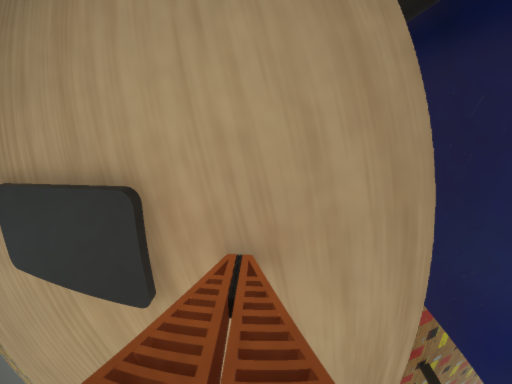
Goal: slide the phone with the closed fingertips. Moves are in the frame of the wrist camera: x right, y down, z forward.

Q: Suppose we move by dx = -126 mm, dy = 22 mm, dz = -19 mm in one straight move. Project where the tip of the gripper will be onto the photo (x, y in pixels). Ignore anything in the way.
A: (47, 284)

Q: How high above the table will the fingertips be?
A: 30 mm

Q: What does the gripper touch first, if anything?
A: Nothing
